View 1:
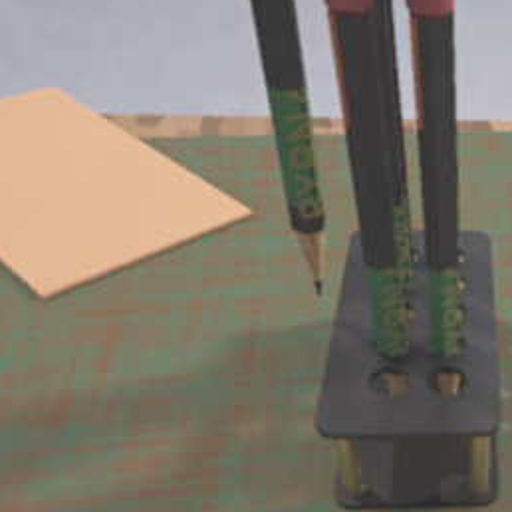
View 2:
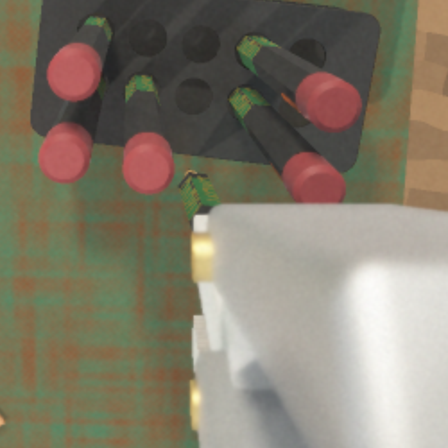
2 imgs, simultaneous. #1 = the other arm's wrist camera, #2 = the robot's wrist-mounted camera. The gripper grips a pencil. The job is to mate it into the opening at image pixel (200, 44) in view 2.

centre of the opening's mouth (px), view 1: (447, 312)
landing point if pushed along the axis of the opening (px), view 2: (187, 165)
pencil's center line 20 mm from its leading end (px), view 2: (195, 187)
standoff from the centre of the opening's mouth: 6.2 mm
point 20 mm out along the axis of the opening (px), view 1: (444, 248)
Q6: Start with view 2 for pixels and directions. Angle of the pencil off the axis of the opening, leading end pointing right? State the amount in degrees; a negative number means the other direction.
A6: -1
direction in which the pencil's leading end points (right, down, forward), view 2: [0.04, -0.14, 0.99]
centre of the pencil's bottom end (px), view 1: (319, 294)
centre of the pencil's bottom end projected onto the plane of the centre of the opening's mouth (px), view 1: (323, 313)
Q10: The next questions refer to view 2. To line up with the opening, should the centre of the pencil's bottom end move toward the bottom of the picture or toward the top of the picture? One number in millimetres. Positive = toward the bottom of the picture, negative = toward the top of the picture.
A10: -33.8
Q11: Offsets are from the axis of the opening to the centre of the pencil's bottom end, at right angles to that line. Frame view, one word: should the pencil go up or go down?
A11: up
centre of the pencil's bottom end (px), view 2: (188, 171)
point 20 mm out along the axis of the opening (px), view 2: (207, 52)
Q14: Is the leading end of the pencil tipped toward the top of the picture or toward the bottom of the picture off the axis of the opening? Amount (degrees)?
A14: 3° down
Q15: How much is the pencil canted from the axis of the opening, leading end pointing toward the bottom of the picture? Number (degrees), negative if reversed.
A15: +3
